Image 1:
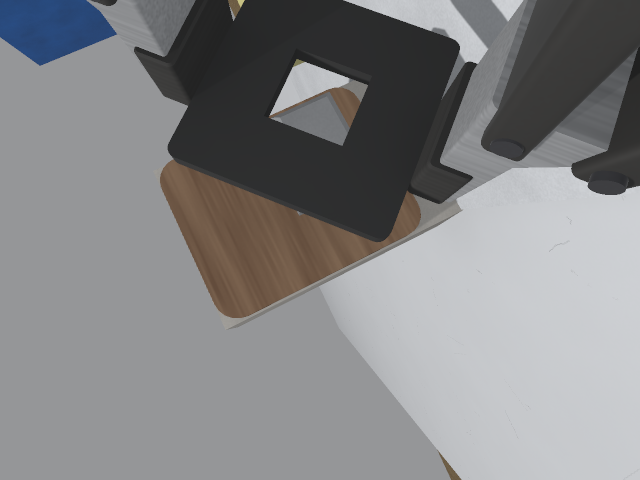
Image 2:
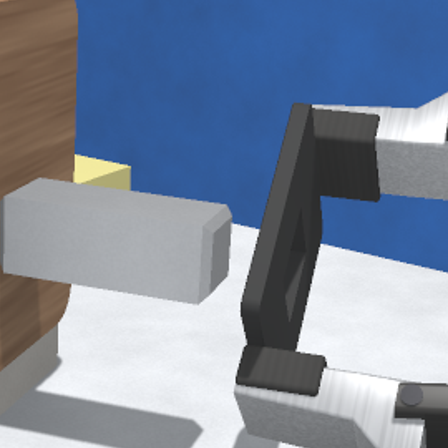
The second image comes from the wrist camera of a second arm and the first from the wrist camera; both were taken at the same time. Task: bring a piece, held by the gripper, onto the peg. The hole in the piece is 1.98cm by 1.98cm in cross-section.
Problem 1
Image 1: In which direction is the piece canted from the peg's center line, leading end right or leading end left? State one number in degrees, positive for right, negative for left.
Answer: 1
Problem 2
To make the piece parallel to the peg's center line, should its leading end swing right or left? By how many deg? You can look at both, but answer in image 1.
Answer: left, 1°
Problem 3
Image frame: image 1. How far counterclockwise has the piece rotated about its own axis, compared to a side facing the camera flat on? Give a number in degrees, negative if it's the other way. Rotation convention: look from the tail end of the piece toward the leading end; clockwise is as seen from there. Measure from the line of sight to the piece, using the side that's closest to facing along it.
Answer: -19
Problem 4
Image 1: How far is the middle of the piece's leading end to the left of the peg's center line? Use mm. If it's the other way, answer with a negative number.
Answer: 0.0
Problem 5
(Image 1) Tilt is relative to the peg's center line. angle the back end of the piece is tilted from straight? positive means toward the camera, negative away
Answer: -2°
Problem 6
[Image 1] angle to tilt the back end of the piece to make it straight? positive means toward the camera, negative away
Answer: +2°
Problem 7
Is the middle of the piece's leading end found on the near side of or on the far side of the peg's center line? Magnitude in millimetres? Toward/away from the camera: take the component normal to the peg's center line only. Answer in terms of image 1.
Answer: near side, 0.3 mm
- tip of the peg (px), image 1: [315, 128]
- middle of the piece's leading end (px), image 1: [318, 104]
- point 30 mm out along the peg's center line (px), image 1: [322, 63]
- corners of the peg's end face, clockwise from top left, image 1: [279, 117], [326, 96], [351, 140], [303, 162]
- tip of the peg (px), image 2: [221, 255]
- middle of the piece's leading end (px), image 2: [278, 263]
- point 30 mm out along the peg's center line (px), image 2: [347, 274]
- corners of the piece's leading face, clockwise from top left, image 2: [293, 97], [308, 229], [263, 420], [238, 308]
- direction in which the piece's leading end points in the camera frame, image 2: [-0.97, -0.13, 0.19]
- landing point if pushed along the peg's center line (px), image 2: [220, 254]
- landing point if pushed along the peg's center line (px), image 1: [315, 129]
